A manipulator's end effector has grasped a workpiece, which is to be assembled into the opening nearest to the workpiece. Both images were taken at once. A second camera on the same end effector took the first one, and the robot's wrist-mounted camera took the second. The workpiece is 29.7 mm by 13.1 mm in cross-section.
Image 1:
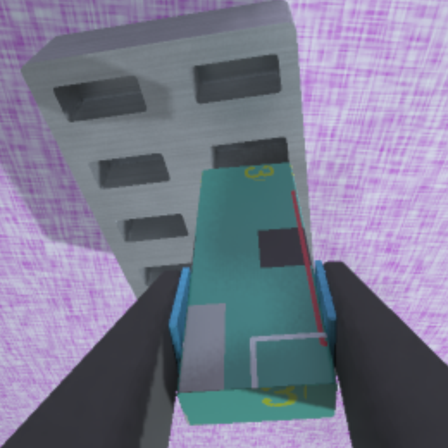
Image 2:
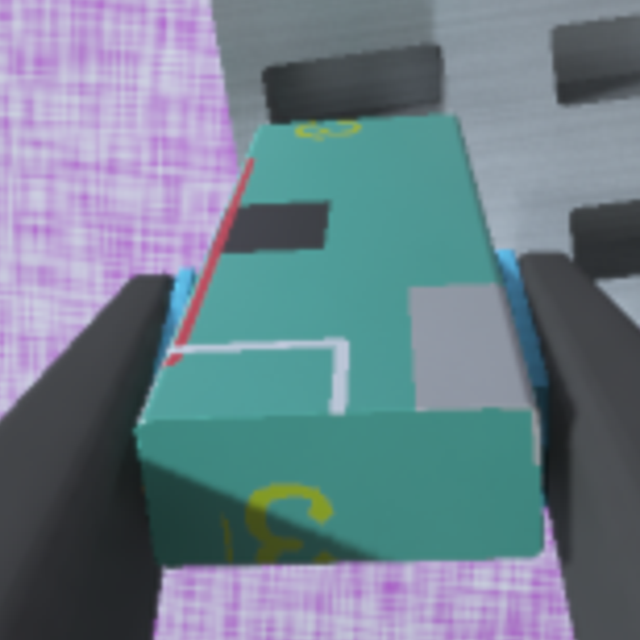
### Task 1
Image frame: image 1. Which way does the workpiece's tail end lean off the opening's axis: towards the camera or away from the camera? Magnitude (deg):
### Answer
Towards, 2°
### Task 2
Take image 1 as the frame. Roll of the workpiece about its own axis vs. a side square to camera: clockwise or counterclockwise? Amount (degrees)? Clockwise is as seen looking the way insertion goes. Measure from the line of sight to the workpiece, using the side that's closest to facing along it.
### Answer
Counterclockwise, 2°
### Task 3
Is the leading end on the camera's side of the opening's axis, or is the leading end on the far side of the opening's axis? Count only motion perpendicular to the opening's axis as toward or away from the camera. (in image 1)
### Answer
Camera's side
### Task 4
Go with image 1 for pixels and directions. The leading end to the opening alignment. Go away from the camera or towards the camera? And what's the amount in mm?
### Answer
Away, 5.0 mm
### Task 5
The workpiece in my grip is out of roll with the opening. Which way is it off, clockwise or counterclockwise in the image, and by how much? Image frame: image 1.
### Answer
Clockwise, by 4°.
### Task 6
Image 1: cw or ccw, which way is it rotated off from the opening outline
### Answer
cw
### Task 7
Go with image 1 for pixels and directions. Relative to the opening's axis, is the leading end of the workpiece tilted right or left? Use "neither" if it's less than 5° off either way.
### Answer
neither
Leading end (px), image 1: [247, 182]
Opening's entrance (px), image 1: [248, 156]
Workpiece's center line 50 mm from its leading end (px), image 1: [253, 301]
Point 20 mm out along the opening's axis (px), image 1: [249, 188]
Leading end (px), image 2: [359, 161]
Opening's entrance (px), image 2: [356, 94]
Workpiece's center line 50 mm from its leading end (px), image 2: [350, 327]
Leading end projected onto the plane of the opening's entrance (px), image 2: [359, 123]
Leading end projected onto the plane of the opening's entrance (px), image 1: [247, 145]
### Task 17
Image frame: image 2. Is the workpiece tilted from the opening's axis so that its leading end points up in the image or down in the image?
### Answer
Up
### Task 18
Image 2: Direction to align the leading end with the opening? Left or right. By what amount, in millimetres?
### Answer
Left, 0.5 mm
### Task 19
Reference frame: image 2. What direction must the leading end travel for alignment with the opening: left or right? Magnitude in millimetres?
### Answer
Left, 0.5 mm
